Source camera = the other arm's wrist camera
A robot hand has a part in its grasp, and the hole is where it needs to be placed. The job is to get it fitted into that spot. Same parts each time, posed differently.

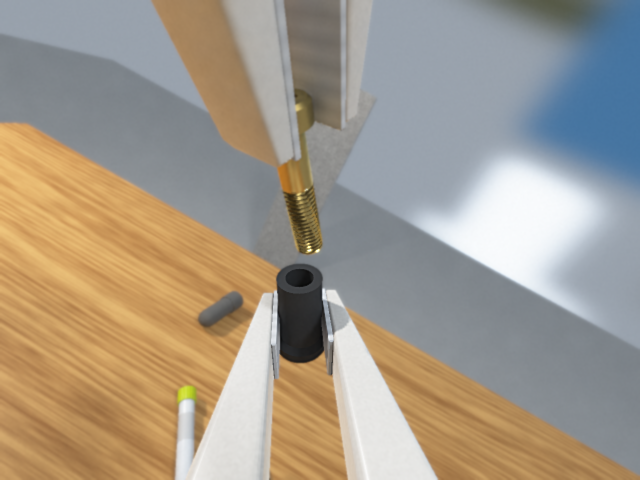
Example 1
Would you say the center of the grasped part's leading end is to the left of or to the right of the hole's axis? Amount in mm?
right, 2 mm
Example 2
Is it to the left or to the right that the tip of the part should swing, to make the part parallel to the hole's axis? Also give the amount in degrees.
left, 8 deg
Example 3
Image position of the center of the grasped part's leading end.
x=309, y=245

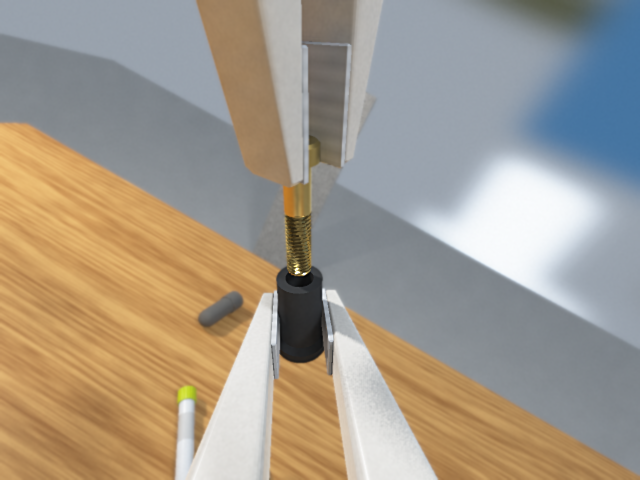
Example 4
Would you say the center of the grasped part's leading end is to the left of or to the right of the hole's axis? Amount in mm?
0 mm
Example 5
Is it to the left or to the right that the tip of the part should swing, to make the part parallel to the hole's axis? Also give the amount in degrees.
0 deg
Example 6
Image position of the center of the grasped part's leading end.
x=299, y=268

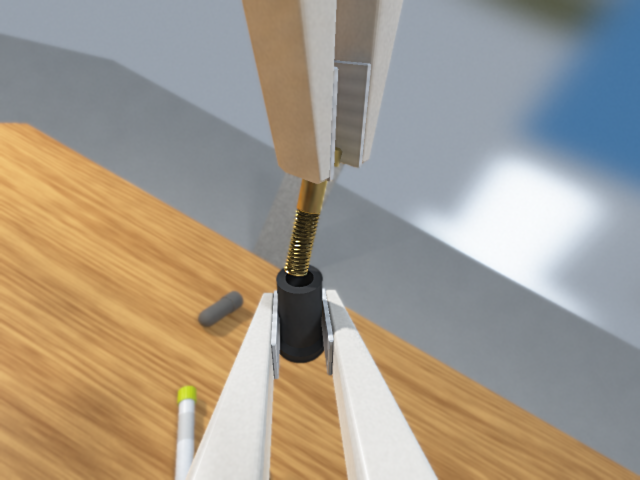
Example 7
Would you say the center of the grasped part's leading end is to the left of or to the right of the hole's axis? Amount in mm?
left, 1 mm
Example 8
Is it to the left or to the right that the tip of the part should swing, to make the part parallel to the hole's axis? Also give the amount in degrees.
right, 13 deg
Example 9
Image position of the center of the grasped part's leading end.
x=295, y=271

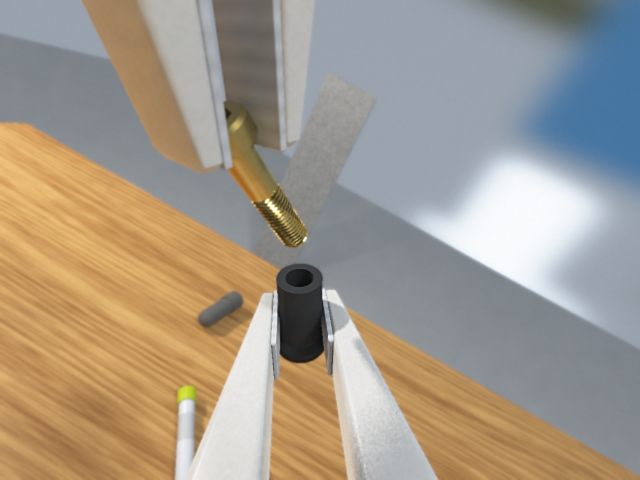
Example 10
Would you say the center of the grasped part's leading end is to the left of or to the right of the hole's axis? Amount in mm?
left, 1 mm
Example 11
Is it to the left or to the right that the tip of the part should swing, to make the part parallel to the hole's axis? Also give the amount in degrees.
left, 20 deg
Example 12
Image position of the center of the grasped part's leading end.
x=295, y=236

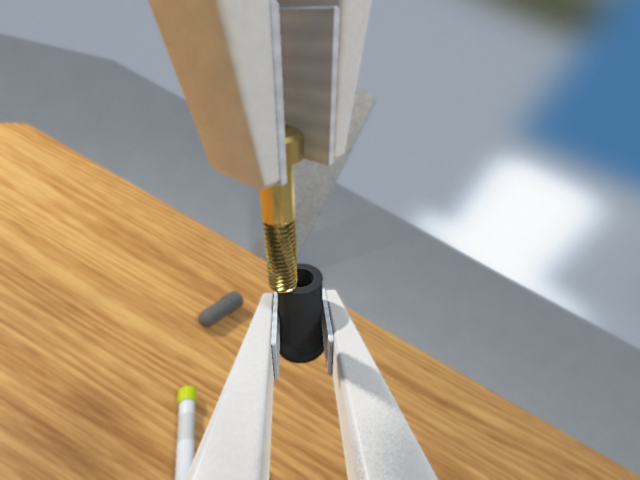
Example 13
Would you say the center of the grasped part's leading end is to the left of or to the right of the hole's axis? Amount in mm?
left, 4 mm
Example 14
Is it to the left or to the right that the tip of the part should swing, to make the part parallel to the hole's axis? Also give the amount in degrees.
0 deg
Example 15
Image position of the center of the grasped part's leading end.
x=283, y=283

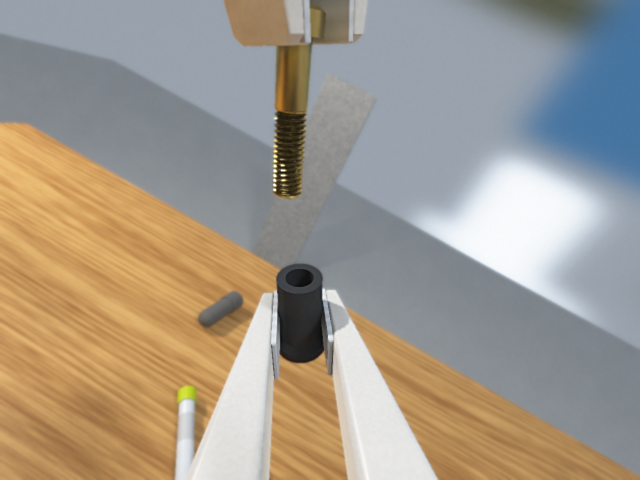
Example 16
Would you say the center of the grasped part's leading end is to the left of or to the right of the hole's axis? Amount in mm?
left, 2 mm
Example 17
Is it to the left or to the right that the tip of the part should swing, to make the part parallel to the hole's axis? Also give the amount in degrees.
right, 5 deg
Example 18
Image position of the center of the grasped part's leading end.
x=286, y=193

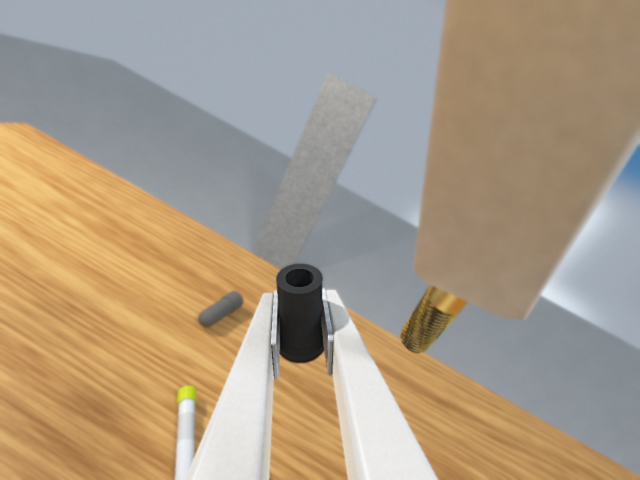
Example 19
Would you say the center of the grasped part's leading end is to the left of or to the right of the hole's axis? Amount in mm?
right, 26 mm
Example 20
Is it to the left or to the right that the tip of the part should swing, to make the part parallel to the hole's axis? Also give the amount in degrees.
right, 6 deg
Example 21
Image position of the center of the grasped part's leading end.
x=414, y=339

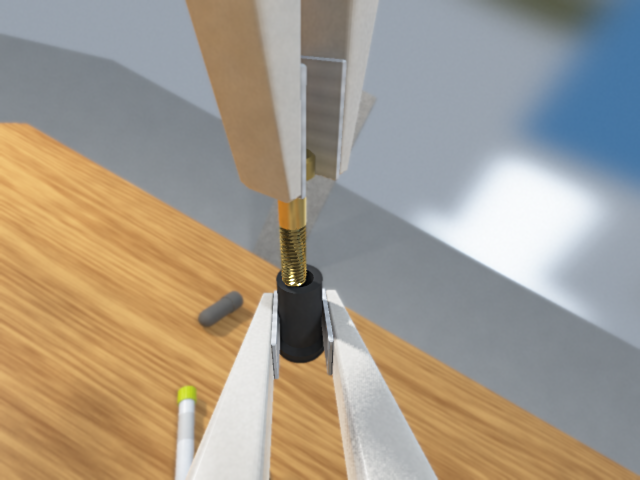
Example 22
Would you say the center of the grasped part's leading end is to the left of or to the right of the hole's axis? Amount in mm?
left, 1 mm
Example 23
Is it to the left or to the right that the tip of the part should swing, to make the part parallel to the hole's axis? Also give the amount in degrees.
right, 1 deg
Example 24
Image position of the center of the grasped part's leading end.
x=294, y=278
